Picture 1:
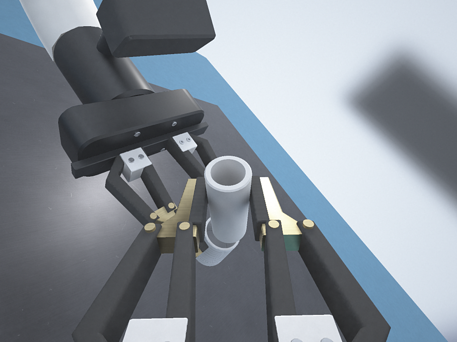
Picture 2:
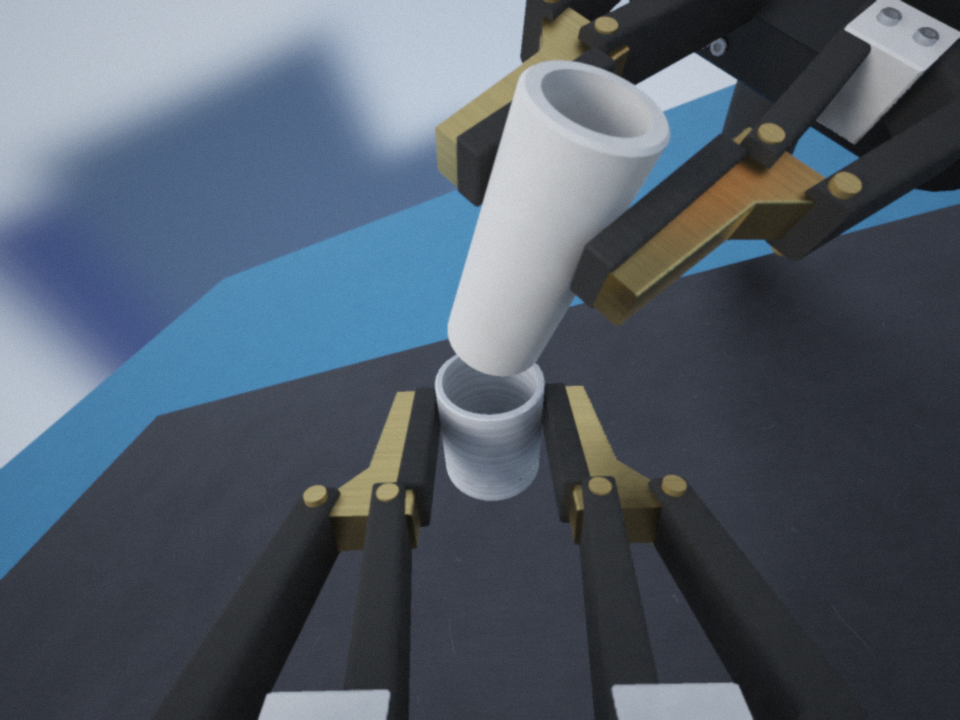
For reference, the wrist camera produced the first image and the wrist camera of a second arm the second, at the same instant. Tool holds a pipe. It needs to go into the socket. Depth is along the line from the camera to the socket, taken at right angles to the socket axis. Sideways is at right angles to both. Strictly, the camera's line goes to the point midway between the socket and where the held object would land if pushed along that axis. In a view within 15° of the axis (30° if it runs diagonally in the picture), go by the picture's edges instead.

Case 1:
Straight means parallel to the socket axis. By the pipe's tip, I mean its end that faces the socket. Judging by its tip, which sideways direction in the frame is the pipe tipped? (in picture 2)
Left
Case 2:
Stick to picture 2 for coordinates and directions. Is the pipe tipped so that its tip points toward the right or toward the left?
Its tip points toward the left.
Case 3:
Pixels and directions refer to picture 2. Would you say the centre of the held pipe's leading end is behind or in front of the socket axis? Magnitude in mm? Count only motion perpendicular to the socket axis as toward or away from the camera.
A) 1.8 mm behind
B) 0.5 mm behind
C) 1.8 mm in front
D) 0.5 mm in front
A
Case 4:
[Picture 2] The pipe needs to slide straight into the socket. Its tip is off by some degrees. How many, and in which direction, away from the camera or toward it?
16 degrees, away from the camera.
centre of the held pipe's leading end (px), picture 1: (229, 226)
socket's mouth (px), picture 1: (222, 231)
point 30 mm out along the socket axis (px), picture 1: (237, 212)
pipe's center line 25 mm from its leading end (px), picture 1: (228, 208)
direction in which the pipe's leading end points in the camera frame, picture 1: [0.01, 0.66, 0.75]
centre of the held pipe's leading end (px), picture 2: (495, 334)
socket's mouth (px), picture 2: (489, 379)
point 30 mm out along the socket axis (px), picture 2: (486, 284)
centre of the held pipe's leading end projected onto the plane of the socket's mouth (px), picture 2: (496, 374)
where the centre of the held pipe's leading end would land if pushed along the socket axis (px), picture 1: (222, 234)
